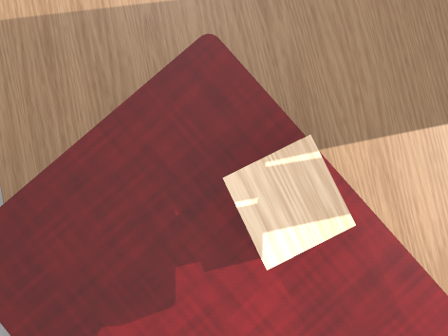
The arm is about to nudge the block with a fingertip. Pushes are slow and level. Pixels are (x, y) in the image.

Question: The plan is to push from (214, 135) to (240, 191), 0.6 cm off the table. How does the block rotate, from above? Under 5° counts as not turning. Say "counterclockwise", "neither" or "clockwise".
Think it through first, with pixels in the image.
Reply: In the image, it goes mostly down.
The center of mass is at (289, 198).
The push's line passes left of the center of mass.
Pushing down, left of the center of mass, turns it counterclockwise.
Answer: counterclockwise
